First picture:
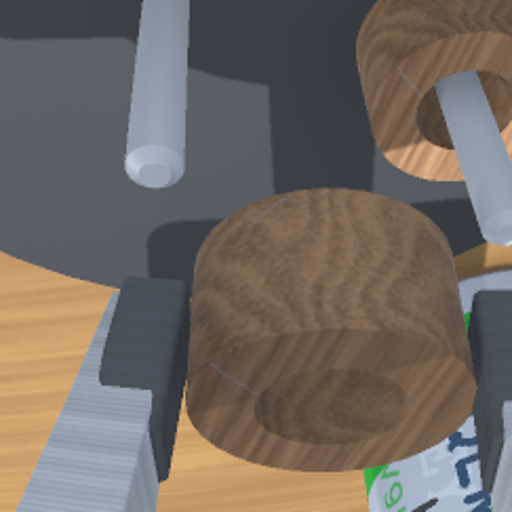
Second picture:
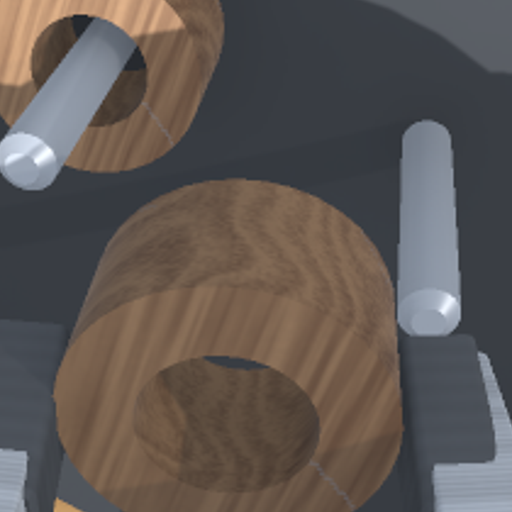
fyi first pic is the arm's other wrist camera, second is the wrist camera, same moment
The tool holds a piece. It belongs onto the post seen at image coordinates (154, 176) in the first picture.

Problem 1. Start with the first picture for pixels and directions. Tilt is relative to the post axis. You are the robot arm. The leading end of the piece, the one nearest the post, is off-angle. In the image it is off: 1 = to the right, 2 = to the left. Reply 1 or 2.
1

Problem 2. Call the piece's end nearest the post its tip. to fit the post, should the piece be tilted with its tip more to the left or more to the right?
left

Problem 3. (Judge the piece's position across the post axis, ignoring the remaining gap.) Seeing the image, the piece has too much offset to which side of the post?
The right

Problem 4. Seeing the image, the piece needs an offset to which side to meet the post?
The left

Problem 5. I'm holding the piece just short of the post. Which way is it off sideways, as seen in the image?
Right.

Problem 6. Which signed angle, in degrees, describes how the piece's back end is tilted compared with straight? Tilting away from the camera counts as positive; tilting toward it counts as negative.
+1.9°

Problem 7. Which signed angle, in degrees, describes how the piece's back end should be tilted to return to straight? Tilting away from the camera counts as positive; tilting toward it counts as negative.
-1.9°

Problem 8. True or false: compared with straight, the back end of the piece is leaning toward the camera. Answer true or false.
false

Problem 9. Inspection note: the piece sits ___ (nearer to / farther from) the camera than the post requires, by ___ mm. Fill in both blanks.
Farther from, 6.2 mm

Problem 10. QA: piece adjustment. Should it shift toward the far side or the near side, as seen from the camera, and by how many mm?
Near side, 6.2 mm

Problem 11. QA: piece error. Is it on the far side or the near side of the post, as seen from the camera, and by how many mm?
Far side, 6.2 mm
